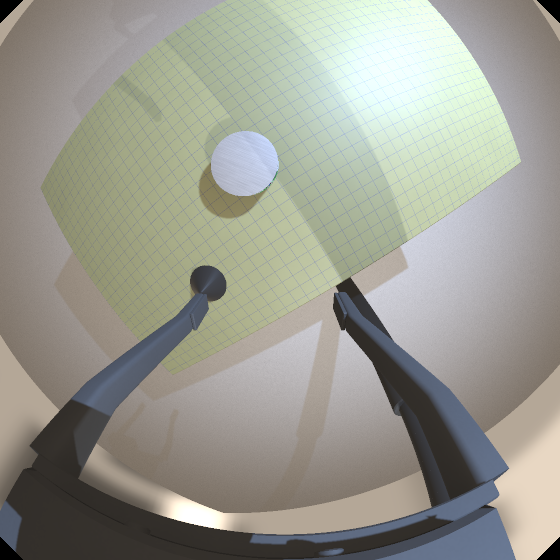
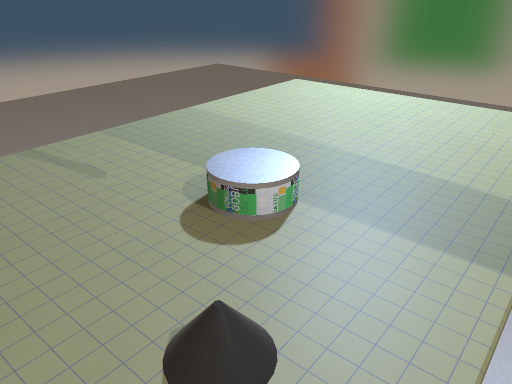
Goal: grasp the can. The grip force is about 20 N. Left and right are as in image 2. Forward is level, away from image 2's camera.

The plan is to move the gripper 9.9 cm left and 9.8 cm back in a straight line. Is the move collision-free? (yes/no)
yes
